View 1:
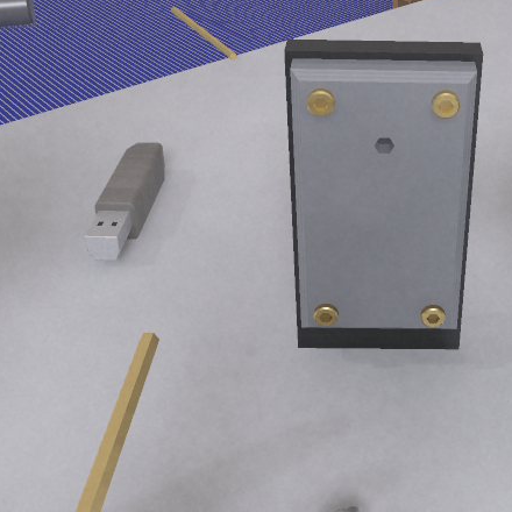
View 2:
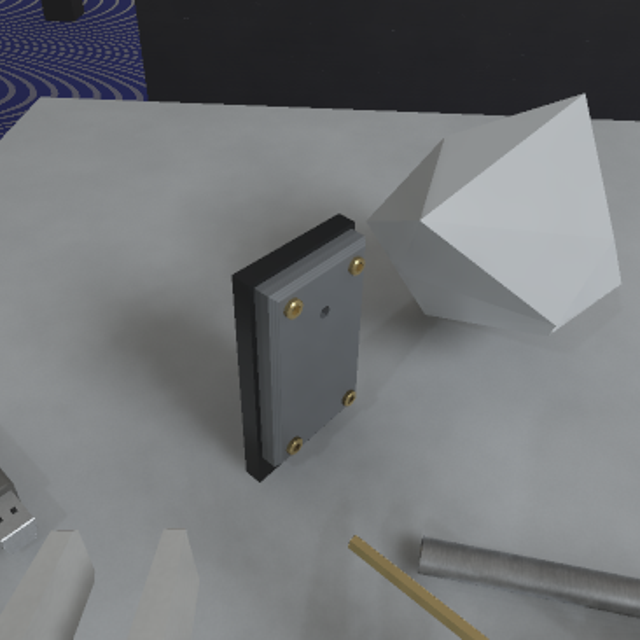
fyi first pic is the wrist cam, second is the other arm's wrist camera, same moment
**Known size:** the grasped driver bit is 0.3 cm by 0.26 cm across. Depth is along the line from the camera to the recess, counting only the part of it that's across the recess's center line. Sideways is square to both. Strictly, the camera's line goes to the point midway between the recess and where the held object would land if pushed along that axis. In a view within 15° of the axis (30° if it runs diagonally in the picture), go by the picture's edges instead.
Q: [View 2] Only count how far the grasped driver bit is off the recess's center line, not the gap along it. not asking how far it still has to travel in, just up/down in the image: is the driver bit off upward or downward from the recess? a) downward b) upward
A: a

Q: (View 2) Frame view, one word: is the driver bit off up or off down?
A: down

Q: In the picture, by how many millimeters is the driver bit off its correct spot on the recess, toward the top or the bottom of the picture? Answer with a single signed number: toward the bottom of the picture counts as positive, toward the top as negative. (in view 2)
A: +35.9 mm

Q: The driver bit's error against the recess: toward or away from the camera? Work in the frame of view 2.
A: Toward

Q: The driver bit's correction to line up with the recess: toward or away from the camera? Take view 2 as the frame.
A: Away

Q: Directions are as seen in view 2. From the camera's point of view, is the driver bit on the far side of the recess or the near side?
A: The near side
